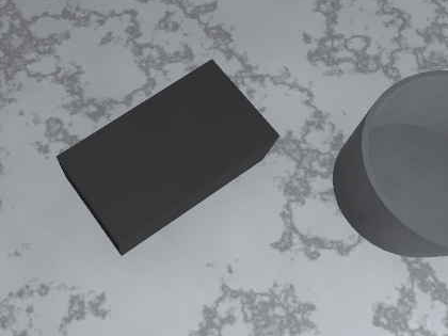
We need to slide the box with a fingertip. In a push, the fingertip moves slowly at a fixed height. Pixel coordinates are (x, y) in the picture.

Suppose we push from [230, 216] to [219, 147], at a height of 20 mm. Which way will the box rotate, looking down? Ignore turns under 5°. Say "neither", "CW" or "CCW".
CCW
